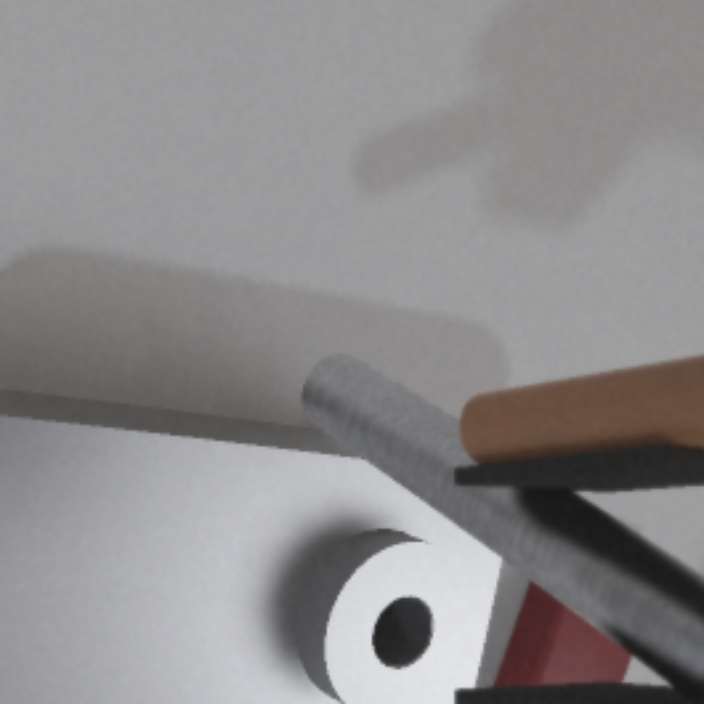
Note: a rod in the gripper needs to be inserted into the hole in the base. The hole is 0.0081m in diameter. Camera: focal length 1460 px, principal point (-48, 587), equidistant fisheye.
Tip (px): (335, 391)
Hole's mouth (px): (403, 632)
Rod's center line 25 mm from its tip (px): (486, 490)
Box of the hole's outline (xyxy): [374, 598, 432, 666]
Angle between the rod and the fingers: 26 degrees
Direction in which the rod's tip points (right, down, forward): [-0.30, -0.44, 0.85]
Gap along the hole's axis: 11 mm
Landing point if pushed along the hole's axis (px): (280, 377)

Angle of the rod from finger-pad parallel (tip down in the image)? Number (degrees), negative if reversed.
-26

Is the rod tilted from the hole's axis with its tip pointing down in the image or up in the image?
Up

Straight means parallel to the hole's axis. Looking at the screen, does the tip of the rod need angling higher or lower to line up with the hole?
Lower

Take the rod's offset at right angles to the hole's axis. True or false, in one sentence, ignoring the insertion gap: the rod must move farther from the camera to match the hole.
True, it must move farther from the camera.

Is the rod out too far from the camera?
No

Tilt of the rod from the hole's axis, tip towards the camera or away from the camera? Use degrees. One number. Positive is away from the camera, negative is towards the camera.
-5

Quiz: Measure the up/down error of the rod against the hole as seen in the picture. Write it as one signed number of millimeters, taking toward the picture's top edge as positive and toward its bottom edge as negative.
+21 mm
